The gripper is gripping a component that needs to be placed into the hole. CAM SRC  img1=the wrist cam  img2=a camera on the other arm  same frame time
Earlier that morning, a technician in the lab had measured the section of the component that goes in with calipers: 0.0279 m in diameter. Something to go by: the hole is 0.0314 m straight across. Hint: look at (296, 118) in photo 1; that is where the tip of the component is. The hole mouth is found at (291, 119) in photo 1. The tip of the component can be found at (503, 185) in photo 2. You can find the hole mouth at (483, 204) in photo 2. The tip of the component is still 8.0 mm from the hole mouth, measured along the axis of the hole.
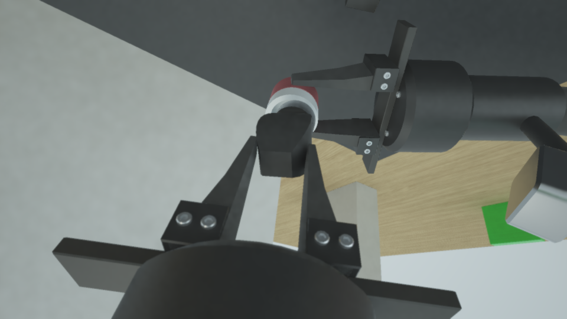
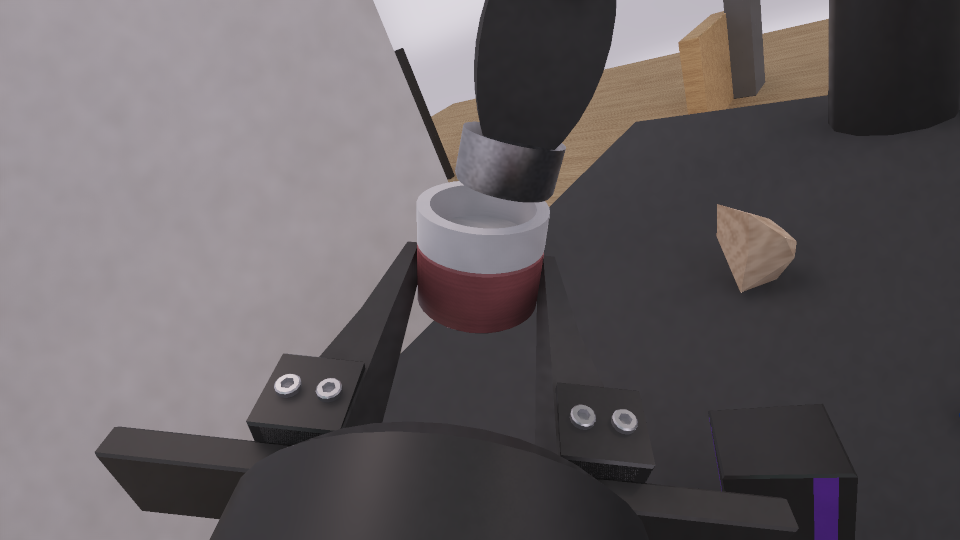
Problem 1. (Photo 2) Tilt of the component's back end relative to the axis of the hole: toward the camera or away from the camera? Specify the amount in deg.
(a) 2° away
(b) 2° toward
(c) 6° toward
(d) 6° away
d
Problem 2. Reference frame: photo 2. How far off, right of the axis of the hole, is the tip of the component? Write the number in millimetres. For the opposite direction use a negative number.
5.3
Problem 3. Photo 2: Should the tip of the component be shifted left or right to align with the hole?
Left
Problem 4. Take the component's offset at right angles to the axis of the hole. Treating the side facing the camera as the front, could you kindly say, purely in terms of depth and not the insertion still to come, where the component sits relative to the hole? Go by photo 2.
In front of it
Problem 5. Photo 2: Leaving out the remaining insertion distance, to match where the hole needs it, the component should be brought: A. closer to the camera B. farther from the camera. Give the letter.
B
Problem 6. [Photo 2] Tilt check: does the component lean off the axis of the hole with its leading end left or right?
Left
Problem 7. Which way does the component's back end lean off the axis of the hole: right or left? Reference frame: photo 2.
Right
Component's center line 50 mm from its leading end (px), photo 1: (281, 153)
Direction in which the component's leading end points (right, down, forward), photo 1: [0.18, -0.50, 0.85]
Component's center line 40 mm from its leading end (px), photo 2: (539, 27)
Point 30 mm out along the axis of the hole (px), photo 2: (491, 98)
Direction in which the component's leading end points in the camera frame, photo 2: [-0.20, 0.88, 0.42]
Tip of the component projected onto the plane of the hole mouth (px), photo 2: (501, 211)
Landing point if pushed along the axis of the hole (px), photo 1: (296, 113)
